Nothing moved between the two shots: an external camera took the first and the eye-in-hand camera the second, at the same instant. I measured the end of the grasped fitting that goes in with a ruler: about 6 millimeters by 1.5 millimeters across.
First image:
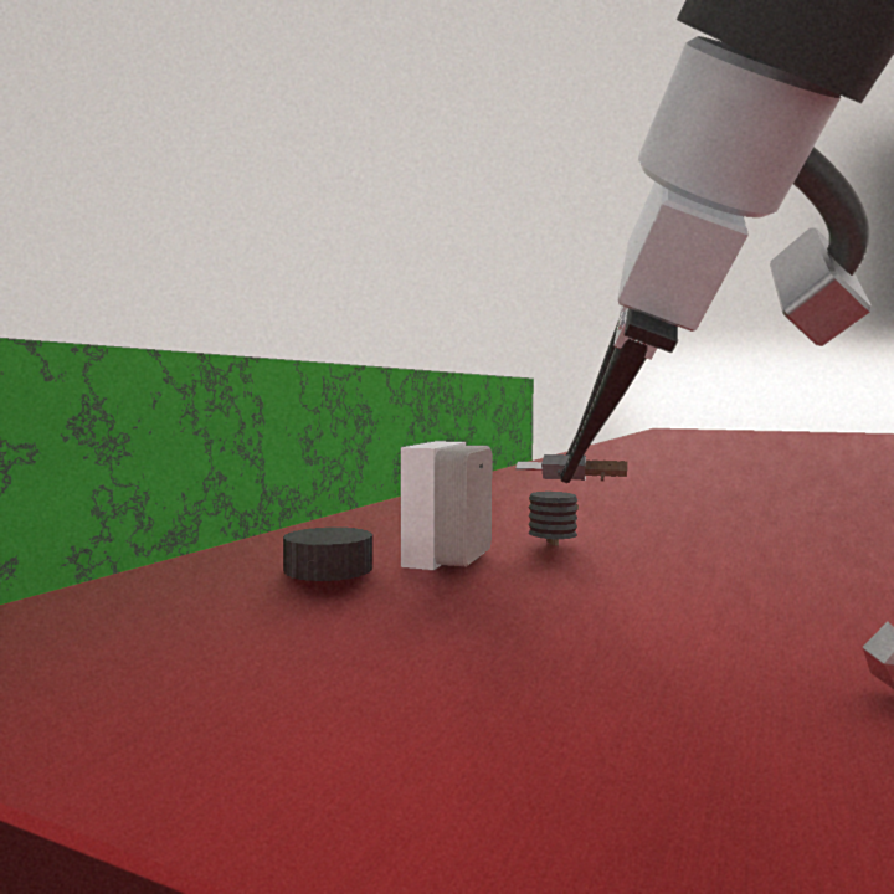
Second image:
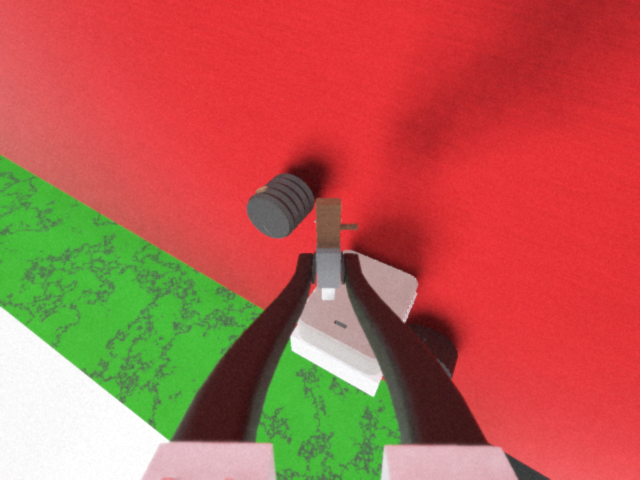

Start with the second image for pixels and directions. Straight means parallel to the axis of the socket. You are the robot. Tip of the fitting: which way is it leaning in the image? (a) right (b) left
a

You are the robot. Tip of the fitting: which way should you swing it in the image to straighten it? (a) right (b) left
b

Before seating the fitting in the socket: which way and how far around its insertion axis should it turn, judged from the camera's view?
clockwise 29°

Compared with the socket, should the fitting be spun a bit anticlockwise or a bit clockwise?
clockwise

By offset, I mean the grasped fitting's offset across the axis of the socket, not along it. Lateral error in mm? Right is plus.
-7.1 mm

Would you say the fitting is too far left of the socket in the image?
Yes

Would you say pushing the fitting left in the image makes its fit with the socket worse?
Yes

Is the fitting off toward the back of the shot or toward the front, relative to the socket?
Toward the back
